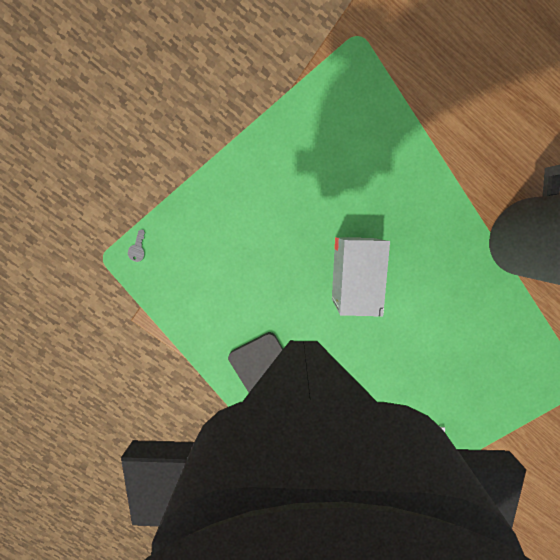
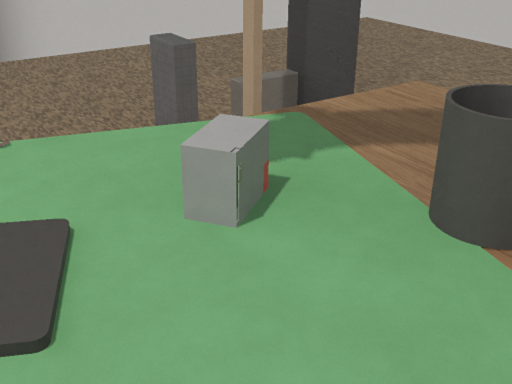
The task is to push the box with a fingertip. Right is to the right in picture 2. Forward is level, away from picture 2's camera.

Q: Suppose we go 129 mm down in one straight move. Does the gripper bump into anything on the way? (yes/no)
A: no
